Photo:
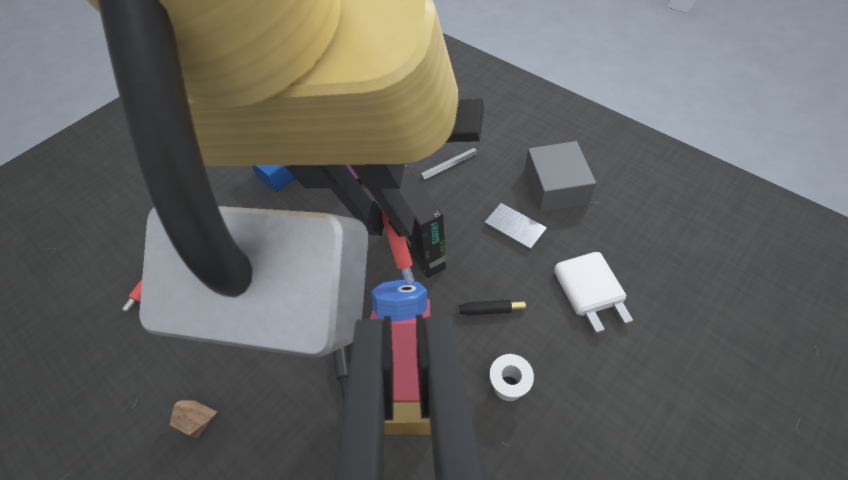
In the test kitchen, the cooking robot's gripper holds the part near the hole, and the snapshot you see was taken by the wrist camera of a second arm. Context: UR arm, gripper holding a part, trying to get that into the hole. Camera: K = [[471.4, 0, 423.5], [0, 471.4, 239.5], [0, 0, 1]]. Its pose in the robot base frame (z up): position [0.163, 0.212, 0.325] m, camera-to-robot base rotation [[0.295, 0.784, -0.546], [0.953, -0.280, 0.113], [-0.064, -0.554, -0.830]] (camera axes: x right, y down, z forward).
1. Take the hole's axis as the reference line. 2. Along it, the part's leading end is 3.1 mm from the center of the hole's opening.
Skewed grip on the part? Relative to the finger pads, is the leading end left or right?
right
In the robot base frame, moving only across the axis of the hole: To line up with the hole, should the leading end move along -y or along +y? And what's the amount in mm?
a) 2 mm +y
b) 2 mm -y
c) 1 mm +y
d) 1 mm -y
b
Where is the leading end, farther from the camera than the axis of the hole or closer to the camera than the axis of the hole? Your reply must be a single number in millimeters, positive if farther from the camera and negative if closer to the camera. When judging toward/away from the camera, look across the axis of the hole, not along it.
2
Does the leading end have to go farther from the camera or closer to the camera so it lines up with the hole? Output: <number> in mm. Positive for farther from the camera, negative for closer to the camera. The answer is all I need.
-2
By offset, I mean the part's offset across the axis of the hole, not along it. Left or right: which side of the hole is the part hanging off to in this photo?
right
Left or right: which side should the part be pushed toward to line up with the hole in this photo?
left
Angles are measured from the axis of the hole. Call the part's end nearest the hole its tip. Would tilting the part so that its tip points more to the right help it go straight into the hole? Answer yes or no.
no
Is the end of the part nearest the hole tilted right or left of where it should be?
right
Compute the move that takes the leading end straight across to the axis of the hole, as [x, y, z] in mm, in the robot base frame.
[0.7, -2.2, 1.1]
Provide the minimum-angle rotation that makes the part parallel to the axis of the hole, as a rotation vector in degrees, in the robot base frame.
[-10, 0, -8]
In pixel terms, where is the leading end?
[410, 282]
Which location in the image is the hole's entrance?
[406, 288]
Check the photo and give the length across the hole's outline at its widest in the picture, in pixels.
10 px
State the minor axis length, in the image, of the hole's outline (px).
4 px
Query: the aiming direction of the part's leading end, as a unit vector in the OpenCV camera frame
[0.26, 0.92, 0.30]
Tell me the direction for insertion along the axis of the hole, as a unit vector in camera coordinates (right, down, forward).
[0.04, 0.96, 0.27]
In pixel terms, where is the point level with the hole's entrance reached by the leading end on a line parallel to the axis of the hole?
[410, 287]
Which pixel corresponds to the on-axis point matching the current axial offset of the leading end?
[406, 283]
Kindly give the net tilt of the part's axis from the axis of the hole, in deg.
13 degrees
